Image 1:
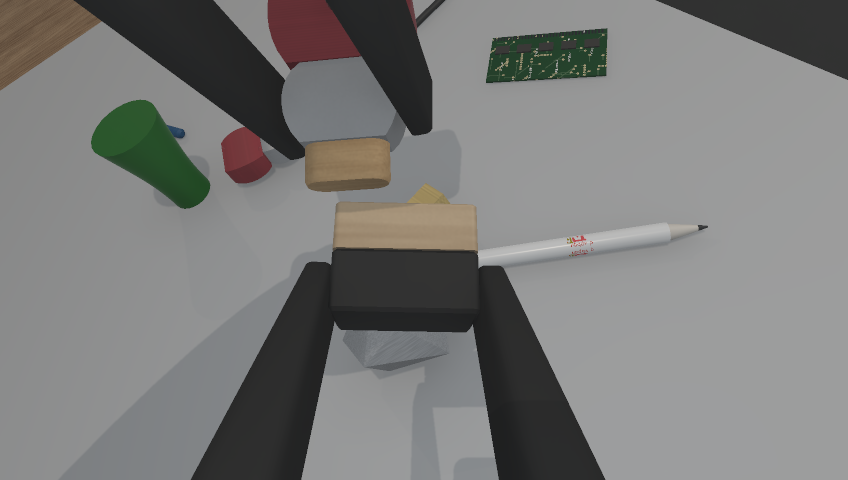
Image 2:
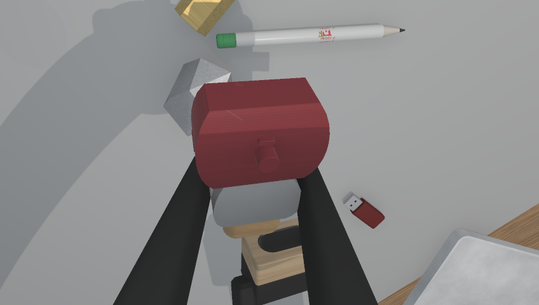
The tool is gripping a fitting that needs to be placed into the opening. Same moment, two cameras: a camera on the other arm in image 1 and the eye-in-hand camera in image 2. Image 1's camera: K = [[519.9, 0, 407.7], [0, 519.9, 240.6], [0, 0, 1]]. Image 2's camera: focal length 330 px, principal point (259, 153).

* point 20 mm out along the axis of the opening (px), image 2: (289, 198)
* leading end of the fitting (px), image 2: (251, 225)
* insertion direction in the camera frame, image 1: [-0.02, 0.93, -0.38]
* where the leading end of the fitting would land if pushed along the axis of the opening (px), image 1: (345, 221)
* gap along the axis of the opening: 9.6 mm
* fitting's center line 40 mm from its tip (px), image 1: (345, 33)
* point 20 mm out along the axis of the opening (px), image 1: (407, 146)
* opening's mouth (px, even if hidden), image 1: (405, 220)
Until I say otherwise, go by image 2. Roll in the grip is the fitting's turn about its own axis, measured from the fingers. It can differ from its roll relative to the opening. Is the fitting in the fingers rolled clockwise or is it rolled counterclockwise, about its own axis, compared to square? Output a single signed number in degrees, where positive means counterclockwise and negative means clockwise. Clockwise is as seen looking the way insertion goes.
14
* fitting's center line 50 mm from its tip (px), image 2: (259, 116)
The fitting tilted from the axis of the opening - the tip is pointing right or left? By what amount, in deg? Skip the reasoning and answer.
left, 2°
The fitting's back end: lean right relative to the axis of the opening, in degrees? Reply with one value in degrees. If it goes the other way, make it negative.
2
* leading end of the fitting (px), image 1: (348, 185)
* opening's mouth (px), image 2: (285, 238)
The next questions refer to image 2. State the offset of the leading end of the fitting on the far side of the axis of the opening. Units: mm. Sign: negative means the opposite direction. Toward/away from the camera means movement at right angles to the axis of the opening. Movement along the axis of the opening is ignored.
-4.8
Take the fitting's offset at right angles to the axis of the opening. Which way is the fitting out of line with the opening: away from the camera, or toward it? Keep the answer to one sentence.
It is out of line toward the camera.
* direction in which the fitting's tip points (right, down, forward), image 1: [0.04, 0.98, -0.18]
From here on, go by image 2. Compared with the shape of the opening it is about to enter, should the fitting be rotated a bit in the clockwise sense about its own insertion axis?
No
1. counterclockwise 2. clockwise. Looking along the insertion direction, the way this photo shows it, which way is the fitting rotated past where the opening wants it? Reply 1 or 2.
2
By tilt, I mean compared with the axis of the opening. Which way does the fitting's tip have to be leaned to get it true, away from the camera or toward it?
Toward
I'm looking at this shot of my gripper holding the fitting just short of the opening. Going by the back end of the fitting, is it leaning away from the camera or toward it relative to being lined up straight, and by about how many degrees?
Toward the camera, 12°
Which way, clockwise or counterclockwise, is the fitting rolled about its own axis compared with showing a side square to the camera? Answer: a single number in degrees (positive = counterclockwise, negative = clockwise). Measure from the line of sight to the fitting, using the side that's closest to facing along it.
15
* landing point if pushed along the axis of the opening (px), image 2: (250, 244)
